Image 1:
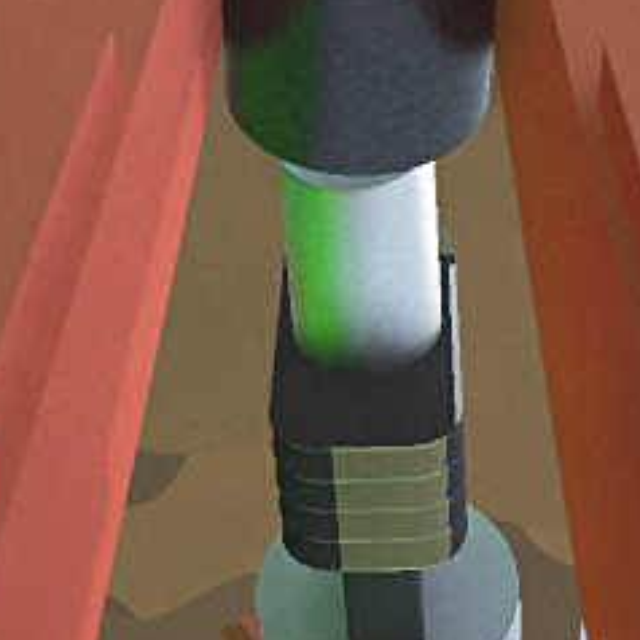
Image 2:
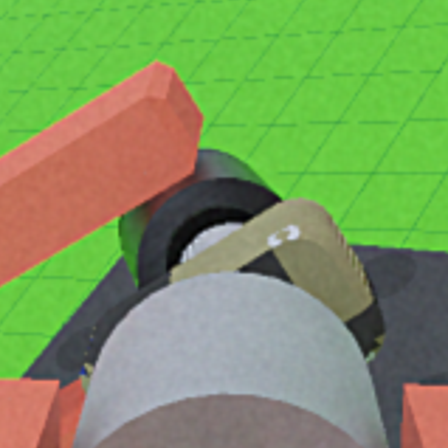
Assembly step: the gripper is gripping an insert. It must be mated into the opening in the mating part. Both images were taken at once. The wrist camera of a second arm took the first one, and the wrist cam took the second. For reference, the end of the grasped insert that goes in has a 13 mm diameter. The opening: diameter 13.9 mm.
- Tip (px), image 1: (354, 144)
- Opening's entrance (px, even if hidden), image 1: (356, 84)
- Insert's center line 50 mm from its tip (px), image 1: (386, 582)
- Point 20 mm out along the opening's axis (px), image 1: (351, 261)
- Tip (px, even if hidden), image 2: (233, 278)
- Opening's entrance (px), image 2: (223, 265)
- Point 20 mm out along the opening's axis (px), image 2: (252, 306)
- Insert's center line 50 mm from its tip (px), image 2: (231, 411)
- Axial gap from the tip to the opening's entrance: 7 mm
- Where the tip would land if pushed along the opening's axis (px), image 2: (224, 265)
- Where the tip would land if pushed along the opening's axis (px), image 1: (355, 83)

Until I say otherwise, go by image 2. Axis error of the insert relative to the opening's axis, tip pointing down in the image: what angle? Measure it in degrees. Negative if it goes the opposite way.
0

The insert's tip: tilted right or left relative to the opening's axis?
Right

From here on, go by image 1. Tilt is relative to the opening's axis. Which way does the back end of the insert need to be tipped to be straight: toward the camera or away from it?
The back end needs to be tipped away from the camera.

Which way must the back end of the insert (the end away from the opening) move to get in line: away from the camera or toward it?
Away from the camera
